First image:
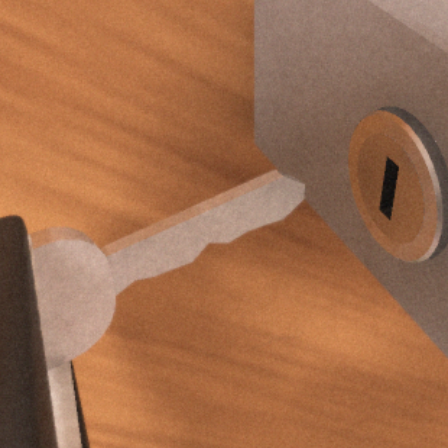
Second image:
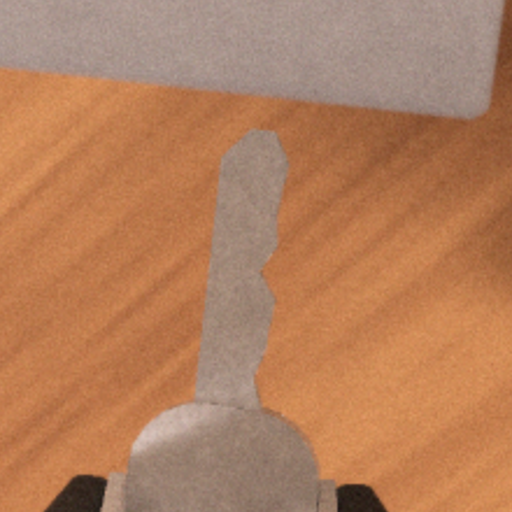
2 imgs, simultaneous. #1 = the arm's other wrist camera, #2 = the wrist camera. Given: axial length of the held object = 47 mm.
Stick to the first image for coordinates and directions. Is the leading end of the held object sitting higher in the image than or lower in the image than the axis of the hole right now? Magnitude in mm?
Higher, 3.6 mm
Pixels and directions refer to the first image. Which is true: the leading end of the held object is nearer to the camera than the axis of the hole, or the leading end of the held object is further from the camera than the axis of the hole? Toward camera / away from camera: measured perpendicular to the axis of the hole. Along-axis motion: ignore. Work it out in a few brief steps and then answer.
The first image: tip at (299, 188), hole at (389, 189)
The second image: tip at (264, 130), hole at (247, 54)
Let g be the gap along the axis, d the offset away from the first image's camera, and s the offset downward in the first image
s ≈ -3.6 mm
In the first image it looks 9.4 mm out along the axis: 0.89 g + 0.46 d + 0.01 s = 9.4
In the second image it looks 2.3 mm across the axis (right is positive): 0.76 d + 0.65 s = 2.3
Solving: g = 7.4 mm, d = 6.1 mm
Final answer: Further
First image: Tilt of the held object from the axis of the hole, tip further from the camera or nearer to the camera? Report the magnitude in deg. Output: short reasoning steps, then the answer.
If it were straight, the held object would be seen about 68° from end-on
It's seen about 61° from end-on
Its back end leans 68 - 61 = 7° nearer to the camera, so its tip points further from the camera
Final answer: Further, 7°
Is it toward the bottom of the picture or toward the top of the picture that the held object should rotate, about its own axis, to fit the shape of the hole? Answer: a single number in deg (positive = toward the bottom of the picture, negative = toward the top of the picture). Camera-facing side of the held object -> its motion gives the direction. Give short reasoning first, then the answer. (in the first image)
Across its tip, its midline runs from (299, 195) to (300, 180)
Matched to the hole, that would run from (299, 195) to (300, 181)
So it's rolled about 2° toward the top of the picture
Final answer: +2
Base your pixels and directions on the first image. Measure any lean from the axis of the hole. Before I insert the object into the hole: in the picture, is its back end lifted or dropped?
Dropped
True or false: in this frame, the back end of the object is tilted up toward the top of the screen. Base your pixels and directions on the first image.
False
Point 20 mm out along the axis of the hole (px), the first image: (227, 243)
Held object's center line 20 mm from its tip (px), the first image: (159, 251)
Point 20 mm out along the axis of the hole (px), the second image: (228, 269)
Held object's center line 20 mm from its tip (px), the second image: (240, 333)
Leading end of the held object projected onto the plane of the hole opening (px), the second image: (271, 52)
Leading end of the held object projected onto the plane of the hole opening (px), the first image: (356, 169)
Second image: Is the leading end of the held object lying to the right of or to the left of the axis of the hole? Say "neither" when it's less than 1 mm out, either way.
Right
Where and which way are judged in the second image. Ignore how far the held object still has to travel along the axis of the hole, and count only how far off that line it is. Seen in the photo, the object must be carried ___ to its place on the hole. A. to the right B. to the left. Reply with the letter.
B
